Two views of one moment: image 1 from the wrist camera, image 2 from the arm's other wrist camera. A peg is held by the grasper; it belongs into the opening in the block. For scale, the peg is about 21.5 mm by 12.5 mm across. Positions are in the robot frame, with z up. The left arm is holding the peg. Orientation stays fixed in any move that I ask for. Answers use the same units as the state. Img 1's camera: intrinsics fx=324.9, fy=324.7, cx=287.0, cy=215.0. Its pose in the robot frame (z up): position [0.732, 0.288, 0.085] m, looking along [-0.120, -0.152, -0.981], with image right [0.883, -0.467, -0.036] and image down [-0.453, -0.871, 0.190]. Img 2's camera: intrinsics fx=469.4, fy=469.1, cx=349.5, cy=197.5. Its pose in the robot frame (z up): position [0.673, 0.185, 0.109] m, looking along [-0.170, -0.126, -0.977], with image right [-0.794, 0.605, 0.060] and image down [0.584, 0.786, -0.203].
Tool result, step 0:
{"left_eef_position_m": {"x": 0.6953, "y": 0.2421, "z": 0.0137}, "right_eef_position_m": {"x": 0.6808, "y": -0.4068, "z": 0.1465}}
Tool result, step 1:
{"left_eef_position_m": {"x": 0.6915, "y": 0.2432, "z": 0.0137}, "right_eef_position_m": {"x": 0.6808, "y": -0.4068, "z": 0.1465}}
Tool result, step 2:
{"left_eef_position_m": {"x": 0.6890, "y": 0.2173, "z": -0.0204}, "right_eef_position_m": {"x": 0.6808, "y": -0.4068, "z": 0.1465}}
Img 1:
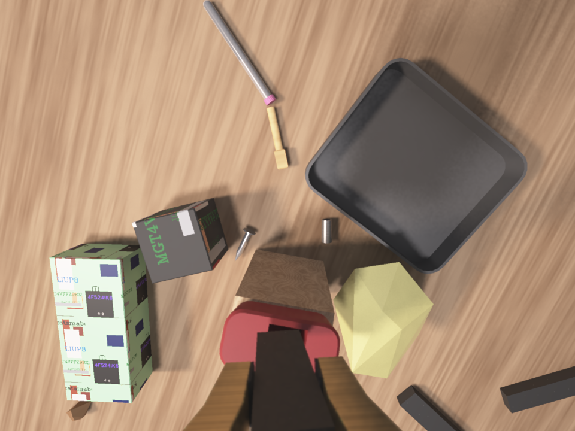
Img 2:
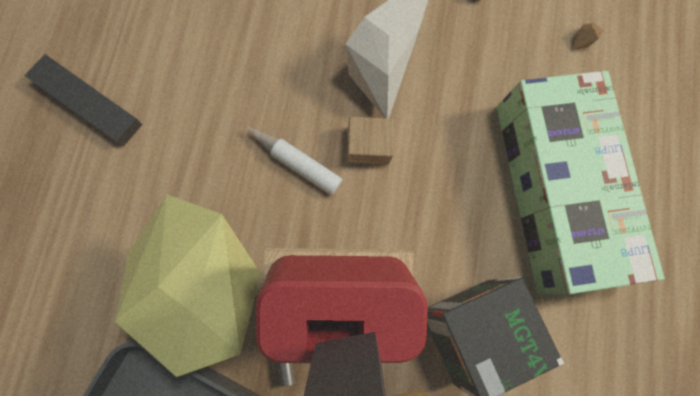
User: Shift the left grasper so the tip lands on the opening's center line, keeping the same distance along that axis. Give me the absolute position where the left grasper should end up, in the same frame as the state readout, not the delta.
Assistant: {"x": 0.6923, "y": 0.2143, "z": -0.0203}
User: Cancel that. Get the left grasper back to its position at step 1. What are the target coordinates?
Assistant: {"x": 0.6915, "y": 0.2432, "z": 0.0137}
